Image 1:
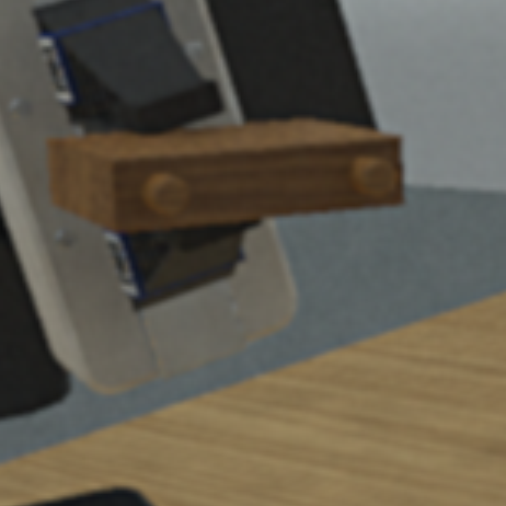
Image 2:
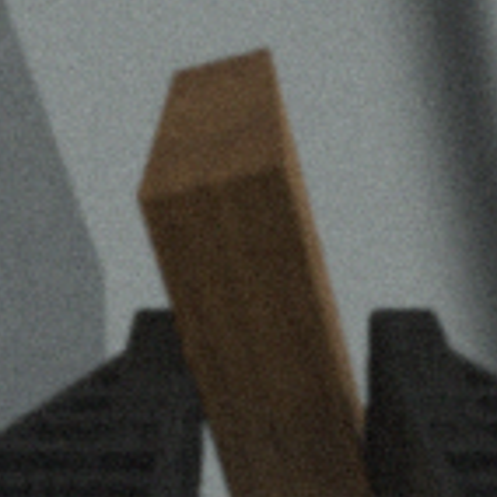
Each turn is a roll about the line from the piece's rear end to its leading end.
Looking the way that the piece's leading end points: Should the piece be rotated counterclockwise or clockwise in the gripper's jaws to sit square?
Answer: clockwise
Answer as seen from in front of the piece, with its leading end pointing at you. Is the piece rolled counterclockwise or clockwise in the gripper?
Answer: clockwise
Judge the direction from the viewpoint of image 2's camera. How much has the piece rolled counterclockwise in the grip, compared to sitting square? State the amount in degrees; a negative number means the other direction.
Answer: 14.7
